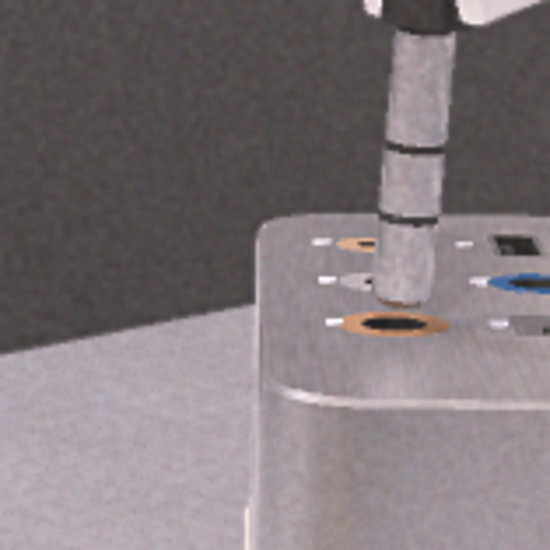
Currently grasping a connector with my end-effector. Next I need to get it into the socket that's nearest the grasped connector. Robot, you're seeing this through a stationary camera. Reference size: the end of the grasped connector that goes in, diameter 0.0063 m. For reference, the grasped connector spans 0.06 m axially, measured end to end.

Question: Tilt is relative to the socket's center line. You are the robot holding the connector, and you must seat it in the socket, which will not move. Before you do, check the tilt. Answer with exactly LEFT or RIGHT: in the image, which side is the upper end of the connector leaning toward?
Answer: RIGHT

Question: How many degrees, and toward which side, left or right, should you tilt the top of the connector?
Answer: 4 degrees, left
